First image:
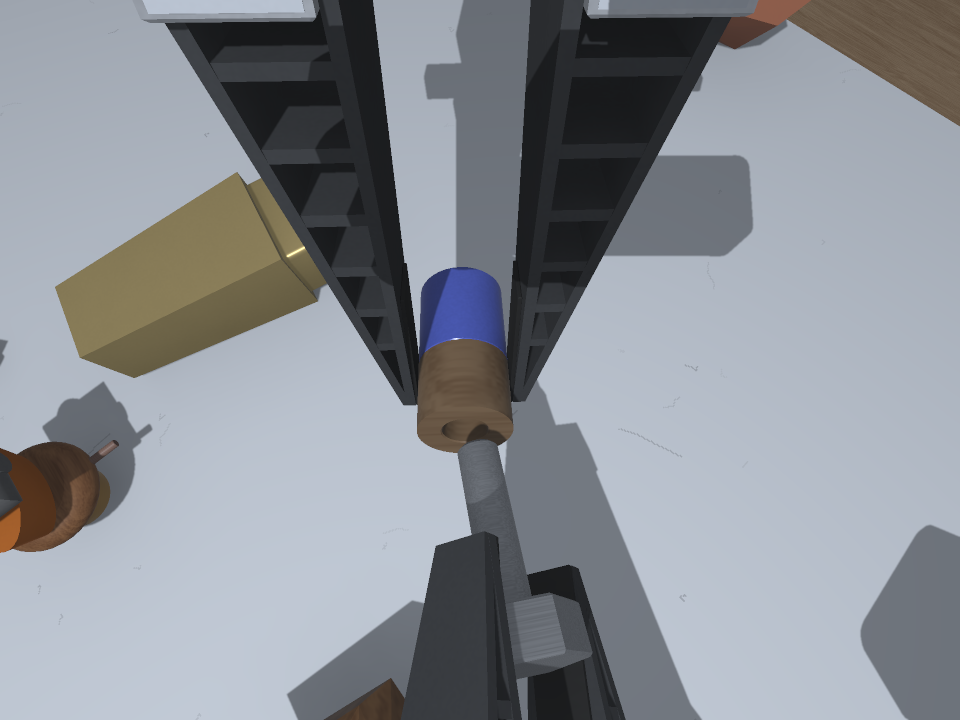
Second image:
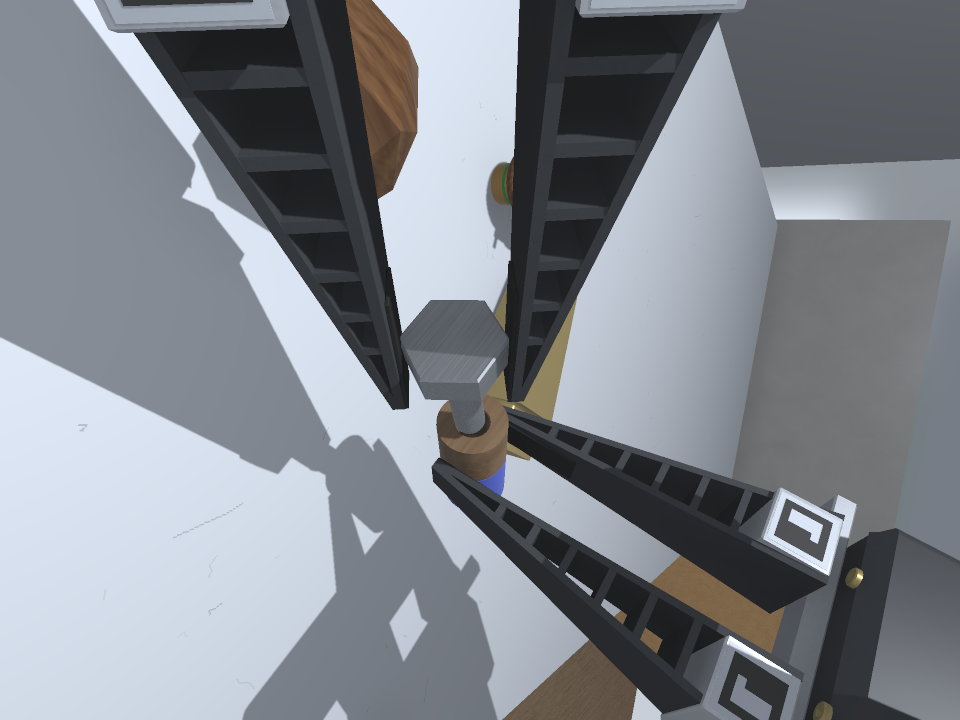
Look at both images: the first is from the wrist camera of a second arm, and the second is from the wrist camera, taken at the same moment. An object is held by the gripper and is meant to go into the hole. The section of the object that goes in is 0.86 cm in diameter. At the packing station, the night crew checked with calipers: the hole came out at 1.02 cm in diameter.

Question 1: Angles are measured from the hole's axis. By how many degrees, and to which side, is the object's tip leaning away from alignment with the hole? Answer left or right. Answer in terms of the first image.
8 degrees, left

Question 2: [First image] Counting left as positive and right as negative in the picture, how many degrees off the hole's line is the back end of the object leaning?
-8°

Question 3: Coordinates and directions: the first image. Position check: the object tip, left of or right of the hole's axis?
right
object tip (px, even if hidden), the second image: (470, 420)
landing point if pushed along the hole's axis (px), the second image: (470, 429)
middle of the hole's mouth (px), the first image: (465, 431)
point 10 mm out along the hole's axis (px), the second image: (471, 402)

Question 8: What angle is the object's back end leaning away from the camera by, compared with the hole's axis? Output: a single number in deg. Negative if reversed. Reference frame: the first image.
0
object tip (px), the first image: (477, 447)
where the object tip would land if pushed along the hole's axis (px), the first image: (476, 428)
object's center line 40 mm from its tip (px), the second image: (454, 343)

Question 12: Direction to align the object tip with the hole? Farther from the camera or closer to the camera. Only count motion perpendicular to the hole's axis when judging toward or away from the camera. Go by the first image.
farther
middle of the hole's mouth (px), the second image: (472, 421)
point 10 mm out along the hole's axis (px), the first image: (466, 474)
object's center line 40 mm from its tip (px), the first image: (519, 658)
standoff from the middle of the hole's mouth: 5 mm

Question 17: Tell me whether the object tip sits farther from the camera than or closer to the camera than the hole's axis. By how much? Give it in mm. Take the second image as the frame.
closer, 2 mm

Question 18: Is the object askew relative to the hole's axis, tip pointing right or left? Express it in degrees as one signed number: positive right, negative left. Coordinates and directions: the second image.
4

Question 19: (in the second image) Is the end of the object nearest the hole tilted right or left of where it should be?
right
